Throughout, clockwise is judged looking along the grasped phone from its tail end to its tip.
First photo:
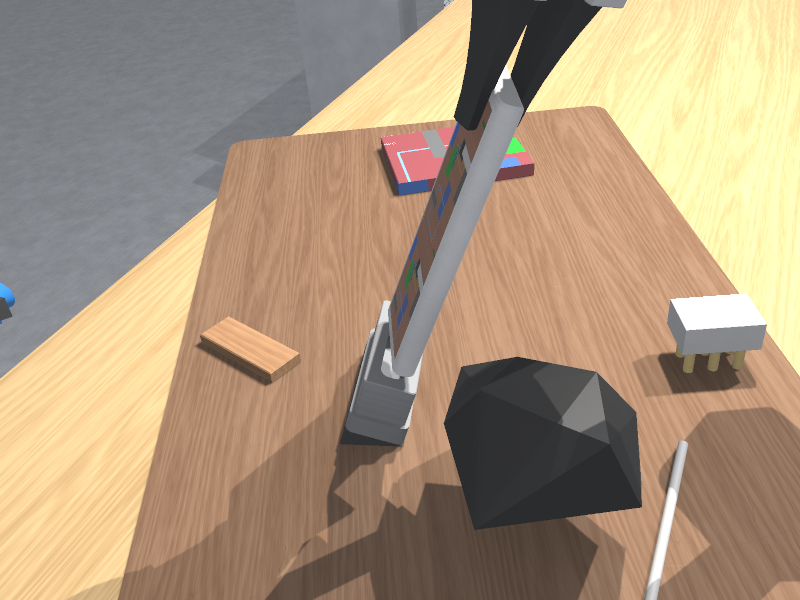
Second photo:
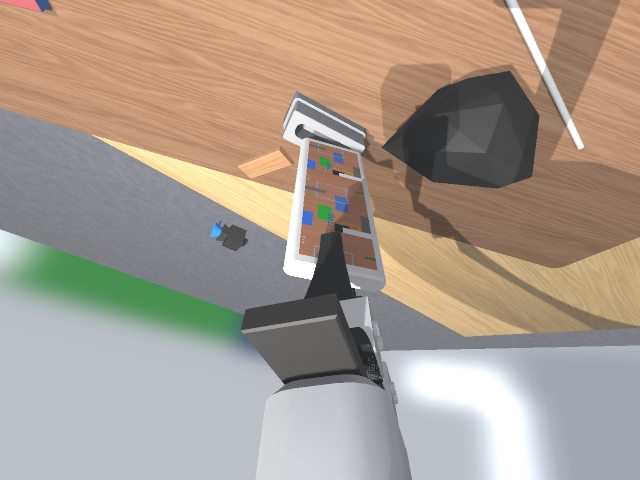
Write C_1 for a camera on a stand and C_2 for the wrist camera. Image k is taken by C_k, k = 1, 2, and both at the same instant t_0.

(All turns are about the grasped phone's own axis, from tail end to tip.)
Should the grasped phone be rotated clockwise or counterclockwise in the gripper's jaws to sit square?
counterclockwise
